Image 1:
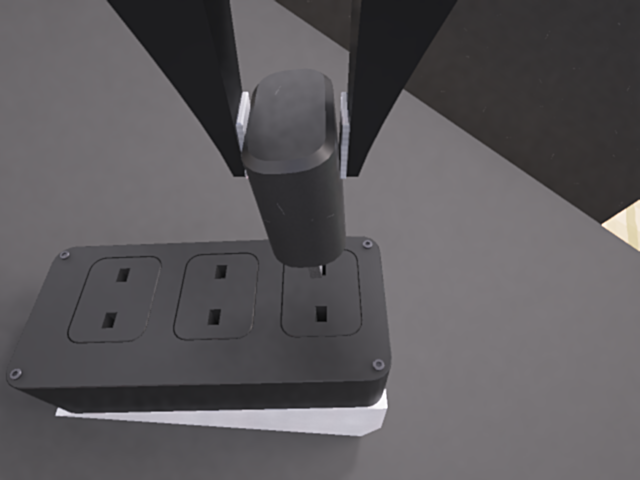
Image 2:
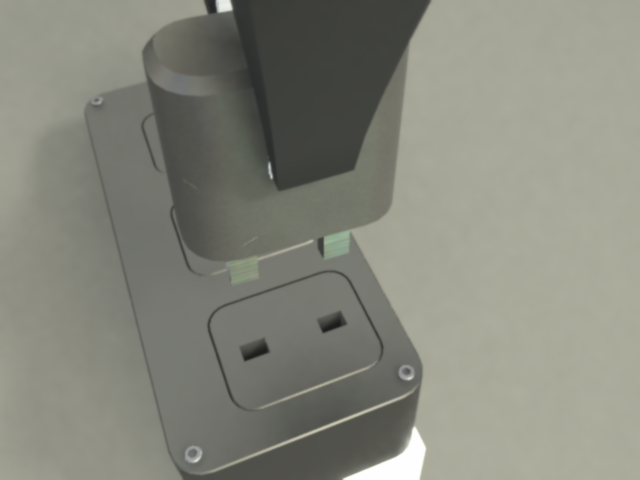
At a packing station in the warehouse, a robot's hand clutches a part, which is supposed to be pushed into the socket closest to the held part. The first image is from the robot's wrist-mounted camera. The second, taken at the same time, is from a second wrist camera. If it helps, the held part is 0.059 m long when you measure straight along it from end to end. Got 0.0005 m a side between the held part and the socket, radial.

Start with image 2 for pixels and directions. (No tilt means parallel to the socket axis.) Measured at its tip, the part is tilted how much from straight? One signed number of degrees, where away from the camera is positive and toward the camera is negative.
-5°
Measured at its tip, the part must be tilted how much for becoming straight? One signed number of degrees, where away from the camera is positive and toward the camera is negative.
+5°
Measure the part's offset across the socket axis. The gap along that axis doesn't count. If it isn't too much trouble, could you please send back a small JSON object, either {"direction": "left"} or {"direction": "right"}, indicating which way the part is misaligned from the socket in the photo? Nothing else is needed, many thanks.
{"direction": "right"}
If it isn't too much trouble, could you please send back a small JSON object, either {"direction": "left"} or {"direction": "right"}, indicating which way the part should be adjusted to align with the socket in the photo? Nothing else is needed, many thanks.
{"direction": "left"}
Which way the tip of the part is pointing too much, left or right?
It points too much to the left.
